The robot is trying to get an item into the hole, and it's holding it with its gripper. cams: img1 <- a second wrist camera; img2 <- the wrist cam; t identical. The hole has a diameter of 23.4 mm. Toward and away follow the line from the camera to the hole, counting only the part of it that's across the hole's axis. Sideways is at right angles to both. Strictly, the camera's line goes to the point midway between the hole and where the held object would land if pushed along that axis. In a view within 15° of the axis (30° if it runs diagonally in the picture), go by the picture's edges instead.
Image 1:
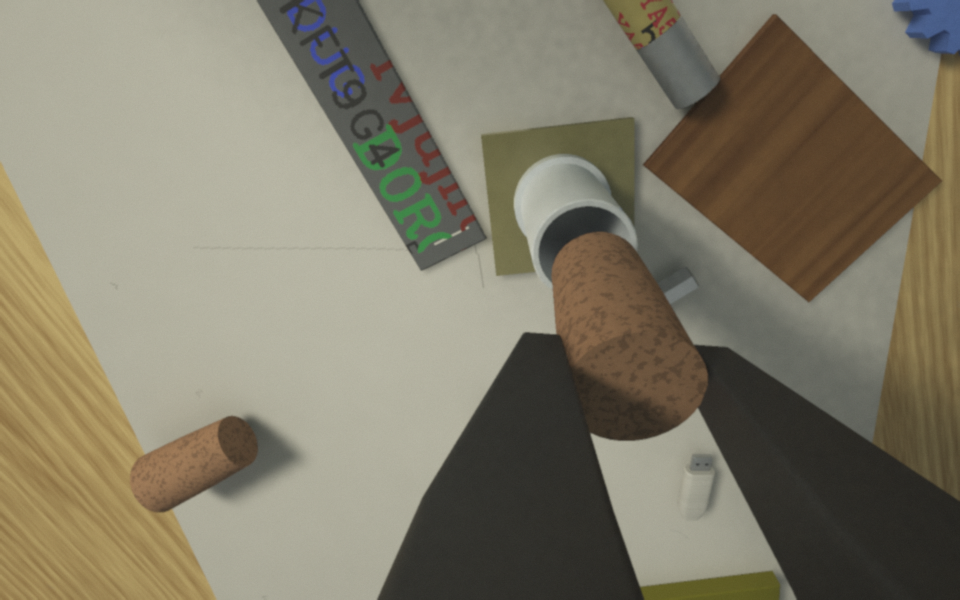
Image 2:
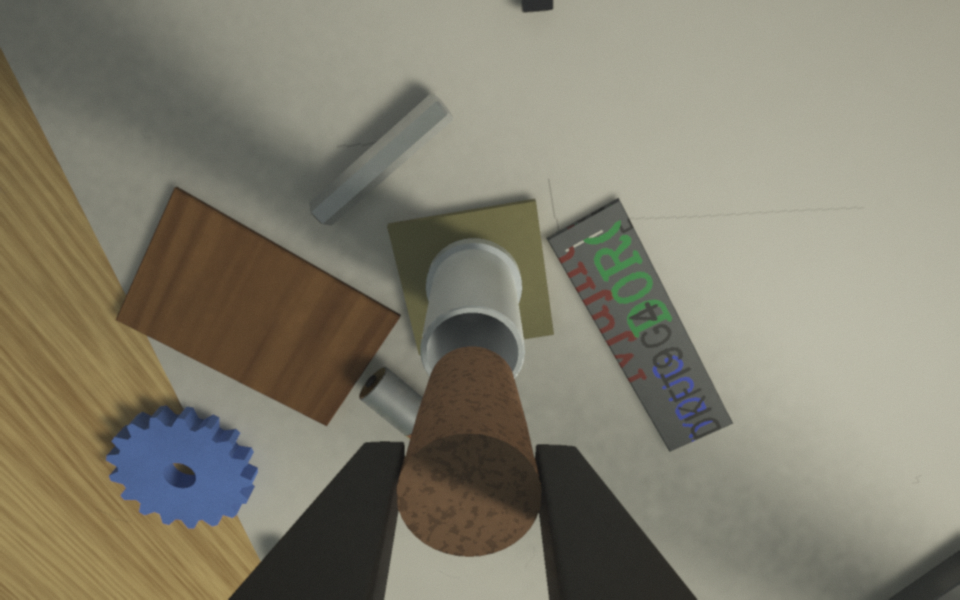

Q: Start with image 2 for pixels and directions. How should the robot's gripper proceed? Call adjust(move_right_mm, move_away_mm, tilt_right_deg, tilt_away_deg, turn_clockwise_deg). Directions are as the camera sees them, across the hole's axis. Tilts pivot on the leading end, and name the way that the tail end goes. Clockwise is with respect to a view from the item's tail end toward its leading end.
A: adjust(0.0, -0.3, 0, 7, 0)

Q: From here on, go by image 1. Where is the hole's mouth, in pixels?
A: [584, 251]

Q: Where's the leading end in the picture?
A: [595, 272]

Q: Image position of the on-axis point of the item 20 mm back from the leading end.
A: [612, 321]

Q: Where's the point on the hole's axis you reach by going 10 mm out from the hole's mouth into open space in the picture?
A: [591, 266]

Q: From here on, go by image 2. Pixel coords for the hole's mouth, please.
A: [472, 353]

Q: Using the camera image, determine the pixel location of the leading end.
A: [471, 386]

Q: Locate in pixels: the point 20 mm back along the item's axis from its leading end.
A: [470, 431]

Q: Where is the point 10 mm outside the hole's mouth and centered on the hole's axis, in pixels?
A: [472, 374]

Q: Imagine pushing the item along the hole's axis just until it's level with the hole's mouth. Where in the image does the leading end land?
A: [472, 354]

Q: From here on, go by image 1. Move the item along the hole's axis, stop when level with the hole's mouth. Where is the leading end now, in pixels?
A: [585, 250]
